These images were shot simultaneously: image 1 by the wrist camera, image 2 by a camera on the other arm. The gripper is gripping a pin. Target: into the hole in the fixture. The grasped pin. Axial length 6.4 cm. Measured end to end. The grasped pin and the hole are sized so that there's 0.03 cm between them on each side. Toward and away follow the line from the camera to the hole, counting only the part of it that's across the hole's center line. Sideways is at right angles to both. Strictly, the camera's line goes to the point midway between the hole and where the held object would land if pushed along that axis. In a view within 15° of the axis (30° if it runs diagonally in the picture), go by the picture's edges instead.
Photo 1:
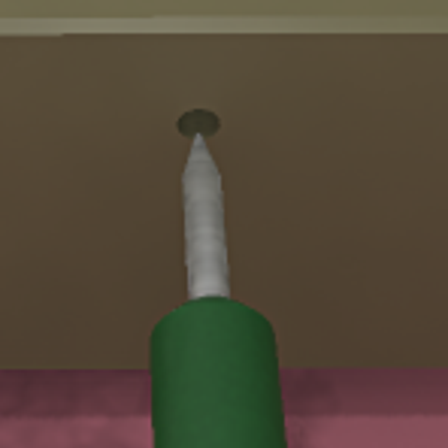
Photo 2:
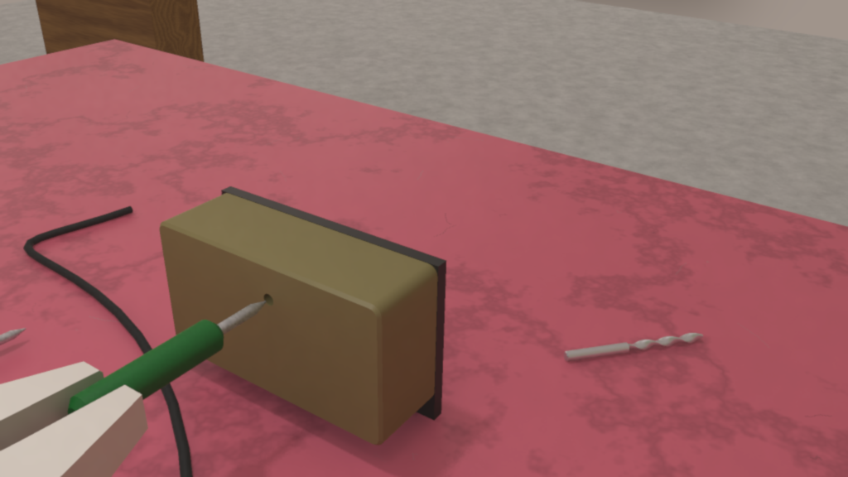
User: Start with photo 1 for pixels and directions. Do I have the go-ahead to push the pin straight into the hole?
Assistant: Yes. It's lined up and straight, so push it straight in.
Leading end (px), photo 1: (198, 135)
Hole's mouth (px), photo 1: (198, 124)
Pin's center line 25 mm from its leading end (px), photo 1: (215, 381)
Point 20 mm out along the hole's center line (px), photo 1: (211, 311)
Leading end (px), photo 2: (265, 301)
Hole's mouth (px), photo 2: (268, 299)
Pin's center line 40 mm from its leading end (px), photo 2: (156, 368)
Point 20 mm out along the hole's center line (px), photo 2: (217, 330)
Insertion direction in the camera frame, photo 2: [0.56, -0.38, 0.73]
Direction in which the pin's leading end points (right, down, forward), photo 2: [0.56, -0.38, 0.73]
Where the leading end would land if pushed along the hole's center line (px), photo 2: (268, 300)
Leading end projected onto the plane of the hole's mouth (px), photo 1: (197, 125)
